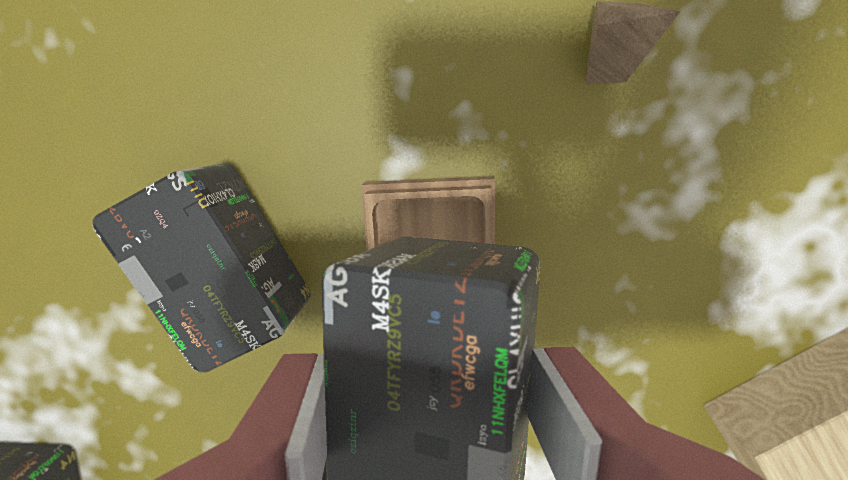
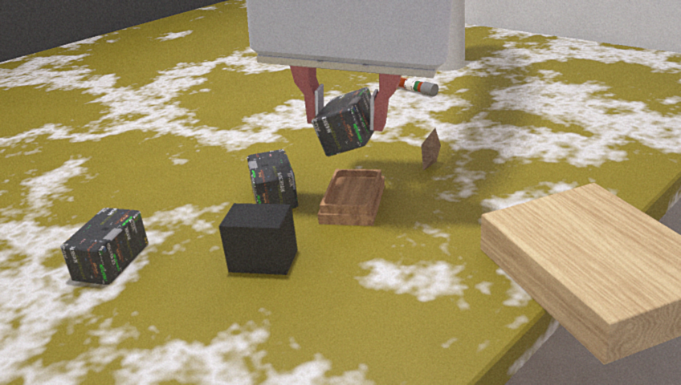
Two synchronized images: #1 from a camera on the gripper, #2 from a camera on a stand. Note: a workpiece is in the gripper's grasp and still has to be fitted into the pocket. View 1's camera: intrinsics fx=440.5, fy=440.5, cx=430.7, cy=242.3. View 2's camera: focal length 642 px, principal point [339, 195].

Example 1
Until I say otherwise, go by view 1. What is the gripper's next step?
Tilt the workpiece's tail end 19 deg right and 5 deg away from the camera, pivoting on its leading end. Turn it 3 deg counterclockwise, as seen from its tail end. Shift the workpiece 0.0064 m left and 0.0025 m toward the camera. Then slide it straight in.
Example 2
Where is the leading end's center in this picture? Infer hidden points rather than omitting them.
[458, 360]
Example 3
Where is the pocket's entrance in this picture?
[431, 285]
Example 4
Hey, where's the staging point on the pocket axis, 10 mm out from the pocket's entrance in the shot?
[431, 296]
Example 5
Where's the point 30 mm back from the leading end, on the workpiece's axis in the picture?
[409, 434]
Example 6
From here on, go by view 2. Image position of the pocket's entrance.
[351, 186]
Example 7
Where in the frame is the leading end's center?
[354, 138]
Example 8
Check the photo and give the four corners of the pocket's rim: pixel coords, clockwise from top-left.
[337, 170], [378, 170], [367, 205], [322, 203]
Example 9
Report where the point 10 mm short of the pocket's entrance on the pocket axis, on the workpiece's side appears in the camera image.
[350, 175]
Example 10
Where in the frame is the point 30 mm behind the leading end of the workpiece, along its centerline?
[340, 103]
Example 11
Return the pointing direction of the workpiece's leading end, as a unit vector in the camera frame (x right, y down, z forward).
[0.38, 0.87, 0.32]
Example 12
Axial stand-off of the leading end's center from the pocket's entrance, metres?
0.0443 m
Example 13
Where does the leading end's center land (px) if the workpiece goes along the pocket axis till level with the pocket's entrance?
[358, 188]
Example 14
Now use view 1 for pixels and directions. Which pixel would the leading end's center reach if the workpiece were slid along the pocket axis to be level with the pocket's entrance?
[451, 291]
